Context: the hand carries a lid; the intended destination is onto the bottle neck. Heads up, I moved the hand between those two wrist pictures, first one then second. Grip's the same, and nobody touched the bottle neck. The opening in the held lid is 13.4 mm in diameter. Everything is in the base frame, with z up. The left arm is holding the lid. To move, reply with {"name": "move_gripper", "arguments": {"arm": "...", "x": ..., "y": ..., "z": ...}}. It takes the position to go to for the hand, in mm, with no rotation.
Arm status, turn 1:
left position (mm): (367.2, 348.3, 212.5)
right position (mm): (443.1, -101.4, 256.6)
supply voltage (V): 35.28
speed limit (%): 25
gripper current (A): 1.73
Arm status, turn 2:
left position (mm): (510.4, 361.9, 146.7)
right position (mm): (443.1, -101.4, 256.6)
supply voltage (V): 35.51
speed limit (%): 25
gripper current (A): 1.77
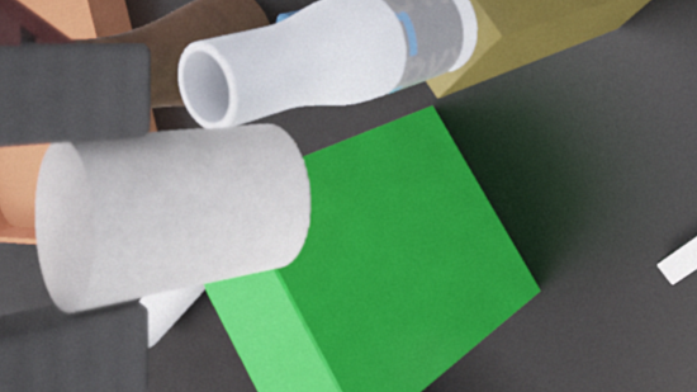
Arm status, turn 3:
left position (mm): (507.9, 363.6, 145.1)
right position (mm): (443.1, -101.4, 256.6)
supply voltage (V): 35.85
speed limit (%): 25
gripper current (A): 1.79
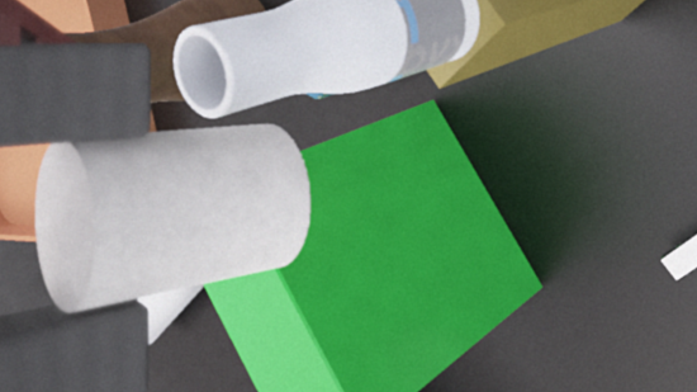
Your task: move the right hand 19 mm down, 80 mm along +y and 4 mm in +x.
{"name": "move_gripper", "arguments": {"arm": "right", "x": 447.1, "y": -21.4, "z": 237.6}}
